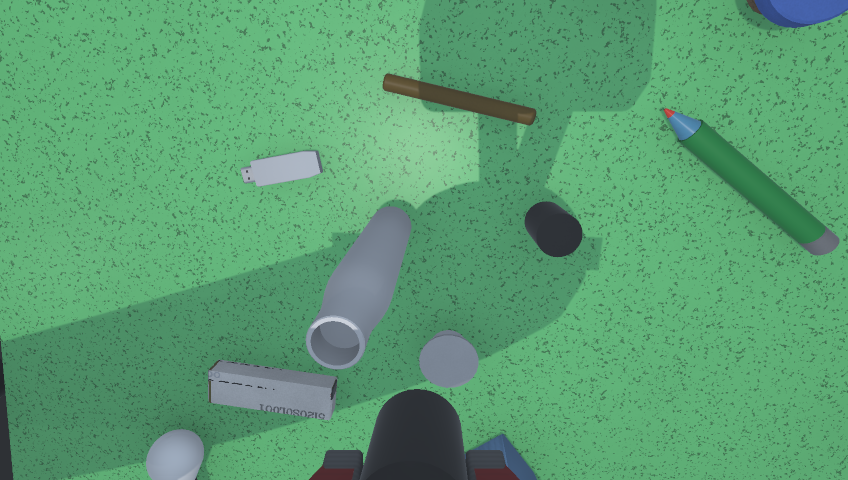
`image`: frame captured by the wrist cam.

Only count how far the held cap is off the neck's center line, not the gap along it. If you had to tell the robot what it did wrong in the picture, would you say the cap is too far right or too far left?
I'd say it's too far right.
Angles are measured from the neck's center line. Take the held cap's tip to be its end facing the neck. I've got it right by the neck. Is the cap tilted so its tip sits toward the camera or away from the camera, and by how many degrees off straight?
Tip away from the camera, 12°
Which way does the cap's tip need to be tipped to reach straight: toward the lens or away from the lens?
Toward the lens, by 12°.
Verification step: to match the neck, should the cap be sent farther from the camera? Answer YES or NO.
NO
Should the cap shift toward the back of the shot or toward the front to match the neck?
Toward the front
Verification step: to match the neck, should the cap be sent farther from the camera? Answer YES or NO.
NO
